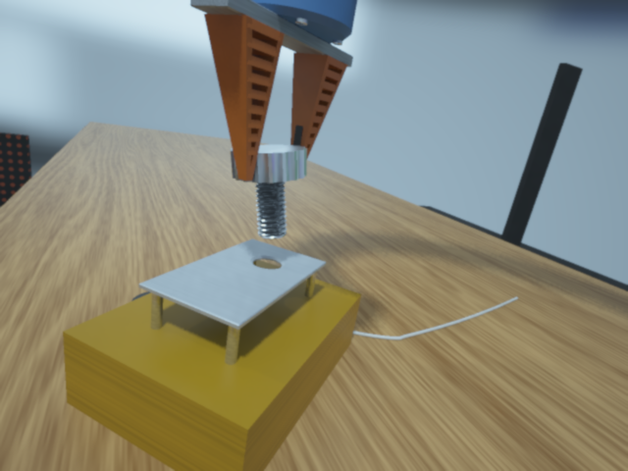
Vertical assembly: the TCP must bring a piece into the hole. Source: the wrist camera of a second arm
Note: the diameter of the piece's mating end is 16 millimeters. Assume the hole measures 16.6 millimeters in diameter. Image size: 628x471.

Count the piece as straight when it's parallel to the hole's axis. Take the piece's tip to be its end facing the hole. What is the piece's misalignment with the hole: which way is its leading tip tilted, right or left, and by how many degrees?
Right, 10 degrees
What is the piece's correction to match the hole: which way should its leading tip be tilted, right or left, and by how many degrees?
Left, 10 degrees
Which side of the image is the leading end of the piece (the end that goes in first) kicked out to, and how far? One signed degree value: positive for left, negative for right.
-10°
